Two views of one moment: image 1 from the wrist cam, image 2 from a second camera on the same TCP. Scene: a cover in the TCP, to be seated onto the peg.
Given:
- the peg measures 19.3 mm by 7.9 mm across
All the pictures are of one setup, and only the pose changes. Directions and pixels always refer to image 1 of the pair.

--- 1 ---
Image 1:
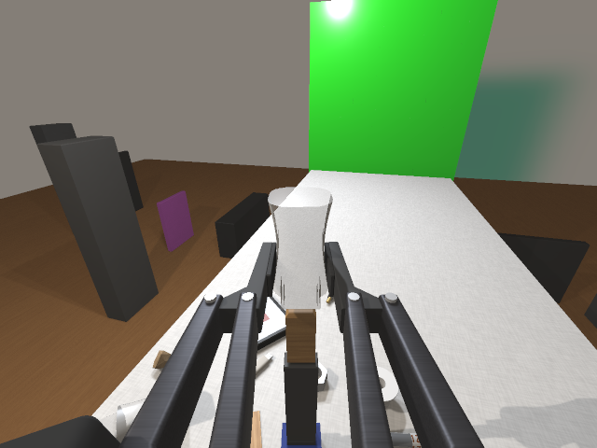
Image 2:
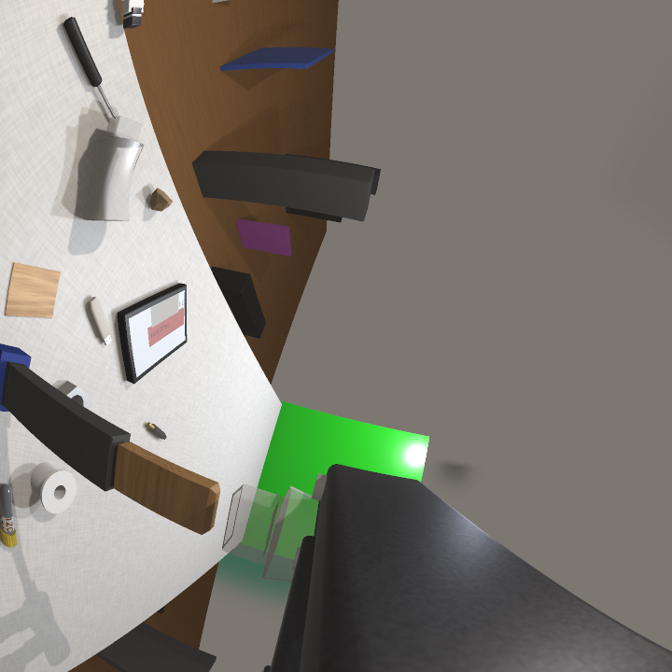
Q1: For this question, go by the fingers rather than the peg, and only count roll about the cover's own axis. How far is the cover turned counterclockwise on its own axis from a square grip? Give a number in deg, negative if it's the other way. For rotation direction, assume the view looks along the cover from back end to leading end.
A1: 0

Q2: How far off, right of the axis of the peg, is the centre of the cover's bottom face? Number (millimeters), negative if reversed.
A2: -0.1

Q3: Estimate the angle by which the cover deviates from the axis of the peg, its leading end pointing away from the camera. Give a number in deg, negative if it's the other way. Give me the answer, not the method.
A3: 0

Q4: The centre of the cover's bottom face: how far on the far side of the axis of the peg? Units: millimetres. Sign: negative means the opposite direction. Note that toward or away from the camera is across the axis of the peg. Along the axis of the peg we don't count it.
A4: 0.3

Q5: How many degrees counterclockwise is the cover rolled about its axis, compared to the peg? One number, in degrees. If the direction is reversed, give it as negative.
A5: 0

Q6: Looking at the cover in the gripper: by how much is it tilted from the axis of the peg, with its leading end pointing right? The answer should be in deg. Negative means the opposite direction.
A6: 0
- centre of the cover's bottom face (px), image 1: (300, 302)
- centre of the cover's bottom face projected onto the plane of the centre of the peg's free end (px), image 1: (300, 310)
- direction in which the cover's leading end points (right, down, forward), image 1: [0.01, 0.90, 0.43]
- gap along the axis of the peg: 6.5 mm

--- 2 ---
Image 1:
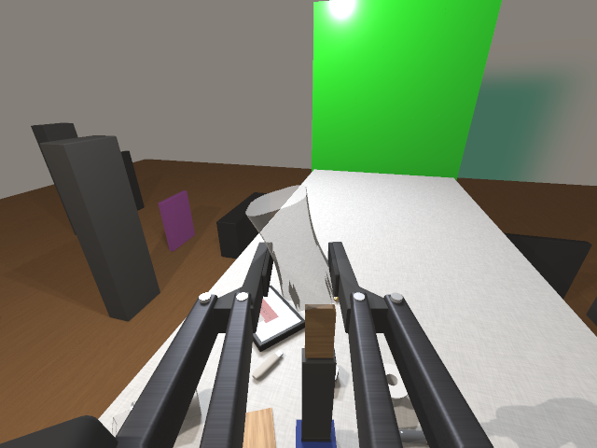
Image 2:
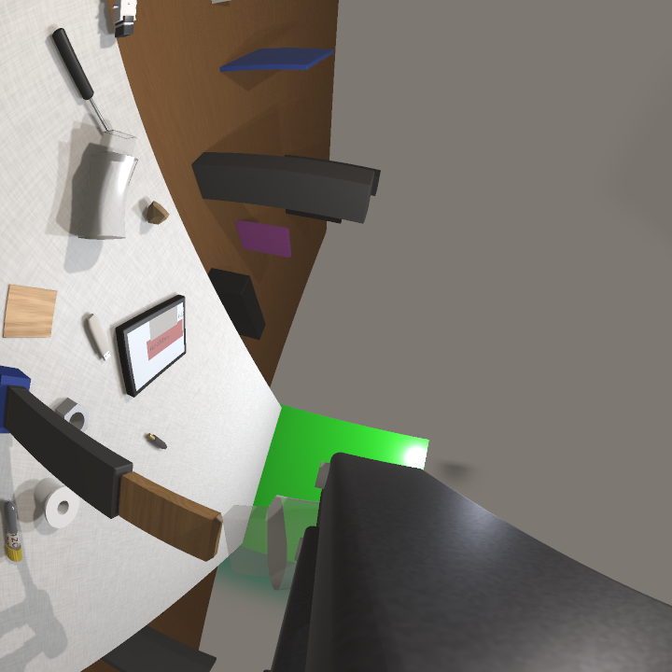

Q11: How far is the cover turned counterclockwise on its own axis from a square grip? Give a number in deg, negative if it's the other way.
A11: 0

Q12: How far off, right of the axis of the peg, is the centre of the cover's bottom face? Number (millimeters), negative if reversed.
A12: -3.3

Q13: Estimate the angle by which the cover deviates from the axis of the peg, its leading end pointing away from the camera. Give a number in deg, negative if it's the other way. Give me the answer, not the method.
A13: 2

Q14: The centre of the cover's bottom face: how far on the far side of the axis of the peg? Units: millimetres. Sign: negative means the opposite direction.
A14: -1.3

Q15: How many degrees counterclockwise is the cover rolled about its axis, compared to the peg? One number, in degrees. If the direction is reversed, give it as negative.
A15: 0

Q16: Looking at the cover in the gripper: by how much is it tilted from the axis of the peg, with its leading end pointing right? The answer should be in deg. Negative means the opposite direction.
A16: 18
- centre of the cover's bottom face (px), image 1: (315, 300)
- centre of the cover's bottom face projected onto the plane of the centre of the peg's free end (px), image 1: (315, 307)
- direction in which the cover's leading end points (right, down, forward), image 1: [0.31, 0.86, 0.41]
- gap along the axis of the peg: 5.4 mm
